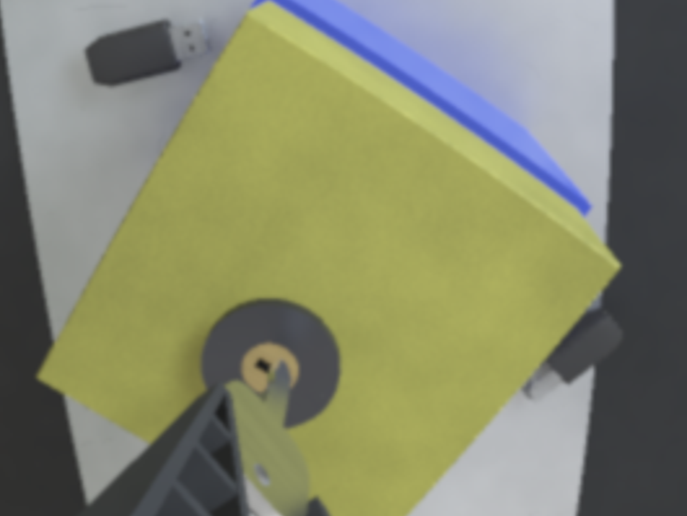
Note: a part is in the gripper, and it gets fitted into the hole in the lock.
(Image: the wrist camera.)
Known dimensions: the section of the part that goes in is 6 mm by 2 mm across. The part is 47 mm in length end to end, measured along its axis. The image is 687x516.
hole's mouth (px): [270, 369]
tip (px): [280, 364]
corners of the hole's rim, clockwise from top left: [259, 357], [286, 373], [279, 381], [253, 366]
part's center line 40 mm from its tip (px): [256, 471]
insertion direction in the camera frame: [0.11, -0.46, 0.88]
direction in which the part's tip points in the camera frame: [0.12, -0.45, 0.89]
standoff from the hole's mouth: 5 mm
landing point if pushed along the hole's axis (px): [282, 352]
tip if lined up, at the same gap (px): [267, 381]
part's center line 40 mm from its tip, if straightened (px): [258, 472]
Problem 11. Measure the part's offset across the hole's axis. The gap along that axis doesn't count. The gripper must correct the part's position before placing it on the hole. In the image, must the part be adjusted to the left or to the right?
To the left
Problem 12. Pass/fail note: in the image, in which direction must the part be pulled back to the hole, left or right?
Left
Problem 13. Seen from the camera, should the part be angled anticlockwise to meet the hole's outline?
Yes
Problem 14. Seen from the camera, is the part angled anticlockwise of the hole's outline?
No
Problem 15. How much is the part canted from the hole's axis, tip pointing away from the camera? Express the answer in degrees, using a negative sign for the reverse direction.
0
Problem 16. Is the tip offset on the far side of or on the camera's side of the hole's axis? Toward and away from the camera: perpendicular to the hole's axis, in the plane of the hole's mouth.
camera's side
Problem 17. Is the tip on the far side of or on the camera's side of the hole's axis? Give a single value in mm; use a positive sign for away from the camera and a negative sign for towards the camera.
-5
